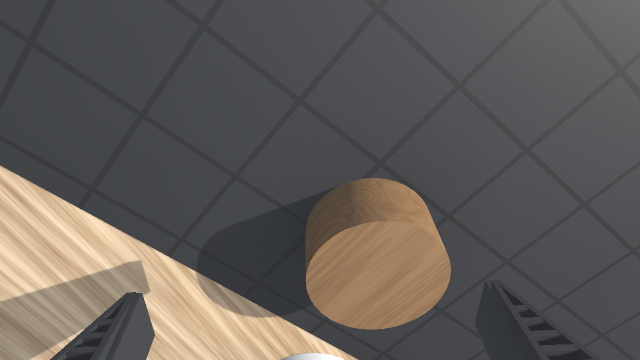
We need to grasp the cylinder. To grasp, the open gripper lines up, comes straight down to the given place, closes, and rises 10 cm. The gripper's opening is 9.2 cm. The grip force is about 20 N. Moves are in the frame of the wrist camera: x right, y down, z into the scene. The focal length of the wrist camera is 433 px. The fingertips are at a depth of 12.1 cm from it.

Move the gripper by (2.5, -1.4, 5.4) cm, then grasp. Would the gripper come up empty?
No

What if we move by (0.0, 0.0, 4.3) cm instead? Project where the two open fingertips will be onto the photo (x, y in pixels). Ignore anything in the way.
(194, 278) and (437, 270)

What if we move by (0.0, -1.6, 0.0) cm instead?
(149, 254) and (479, 243)

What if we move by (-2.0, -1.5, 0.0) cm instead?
(77, 260) and (407, 250)

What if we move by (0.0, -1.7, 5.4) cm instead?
(202, 230) and (430, 223)

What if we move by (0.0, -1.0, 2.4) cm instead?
(177, 262) and (452, 253)

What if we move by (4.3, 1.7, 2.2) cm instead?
(305, 343) and (582, 333)

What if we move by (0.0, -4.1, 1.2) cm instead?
(165, 166) and (464, 158)

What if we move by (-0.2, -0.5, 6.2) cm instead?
(201, 256) and (419, 249)
